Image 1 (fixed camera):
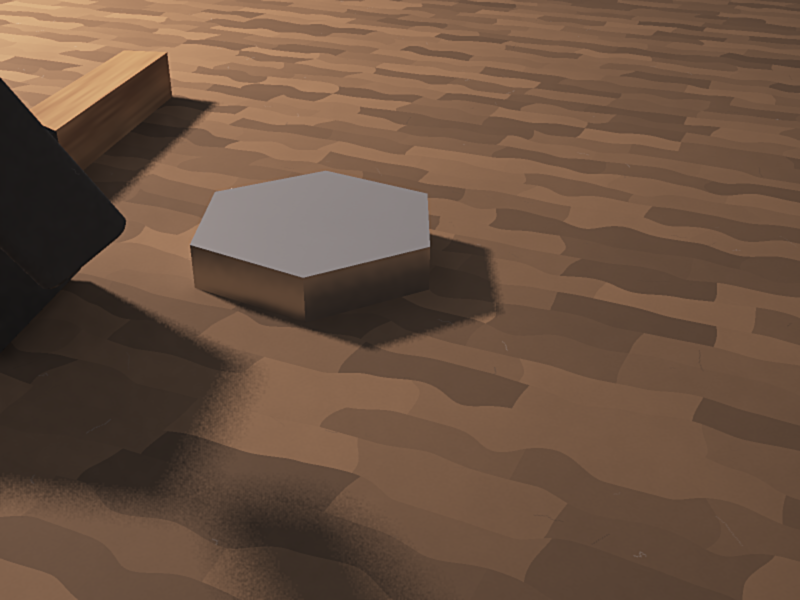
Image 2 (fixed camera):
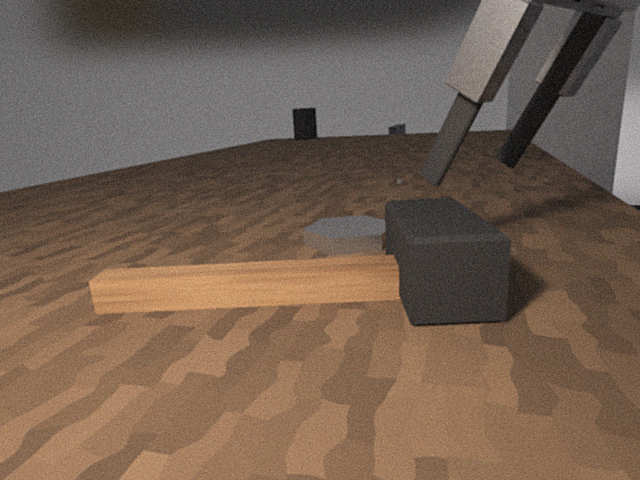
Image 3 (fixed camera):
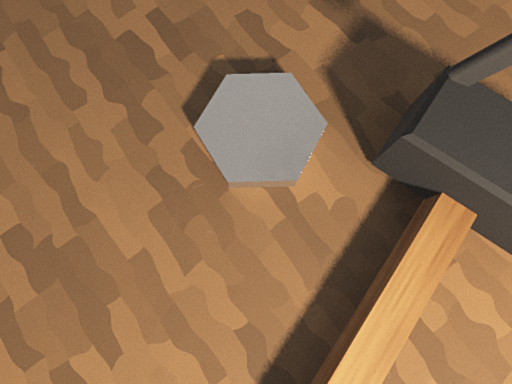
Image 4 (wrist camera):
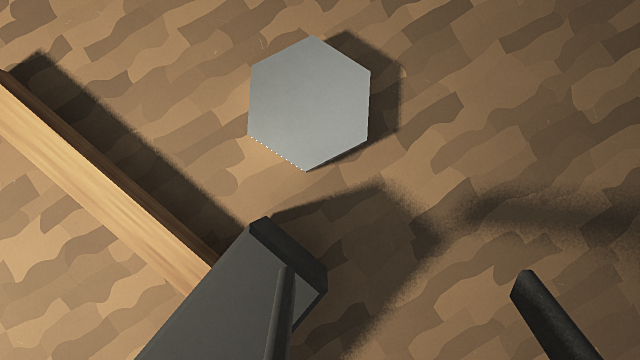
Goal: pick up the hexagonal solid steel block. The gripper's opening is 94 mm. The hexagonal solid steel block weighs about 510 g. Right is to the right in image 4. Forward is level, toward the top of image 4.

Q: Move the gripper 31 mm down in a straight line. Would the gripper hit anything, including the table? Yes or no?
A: Yes
